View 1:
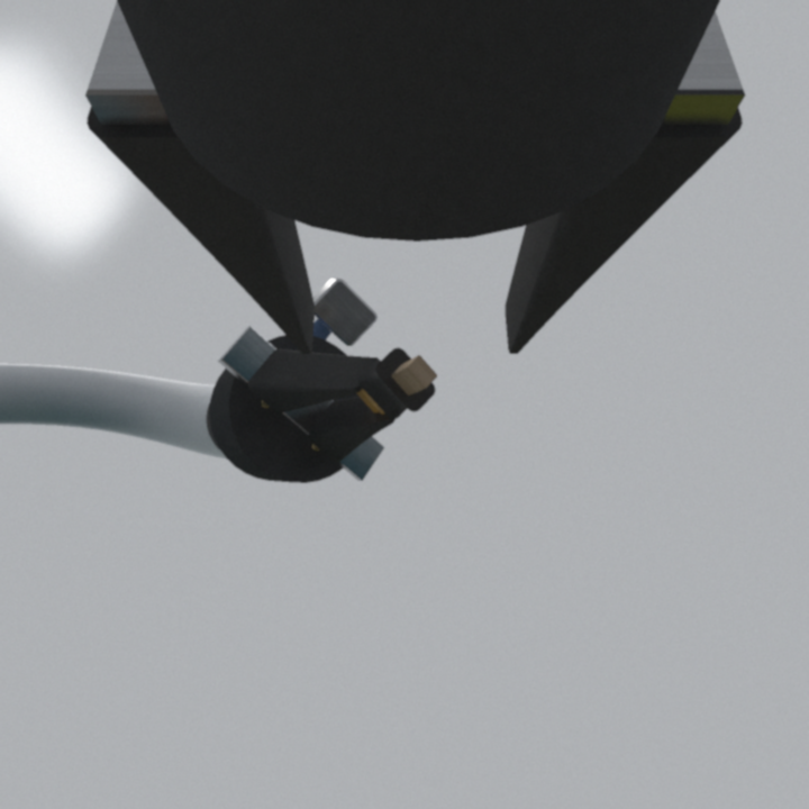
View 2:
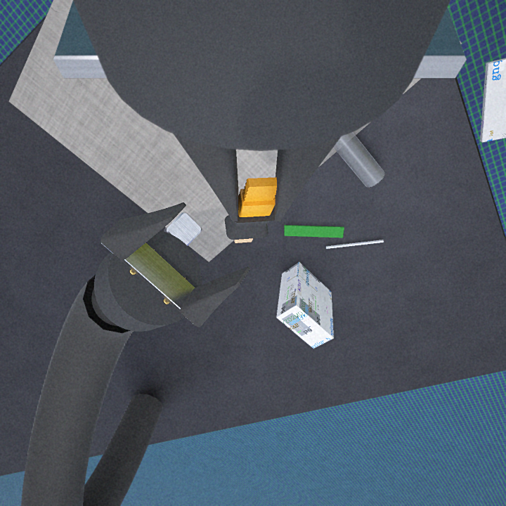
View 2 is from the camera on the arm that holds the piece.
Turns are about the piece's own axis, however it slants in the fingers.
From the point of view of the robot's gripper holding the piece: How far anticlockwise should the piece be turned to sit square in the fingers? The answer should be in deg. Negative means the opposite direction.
-8.7
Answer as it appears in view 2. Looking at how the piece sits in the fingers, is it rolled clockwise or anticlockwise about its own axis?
Anticlockwise
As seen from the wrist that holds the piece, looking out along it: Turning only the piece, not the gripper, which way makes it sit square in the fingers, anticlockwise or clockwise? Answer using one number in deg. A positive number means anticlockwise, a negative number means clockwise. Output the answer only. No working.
-8.7
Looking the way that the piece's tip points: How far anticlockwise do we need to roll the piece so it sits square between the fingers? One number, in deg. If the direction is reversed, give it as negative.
-8.7
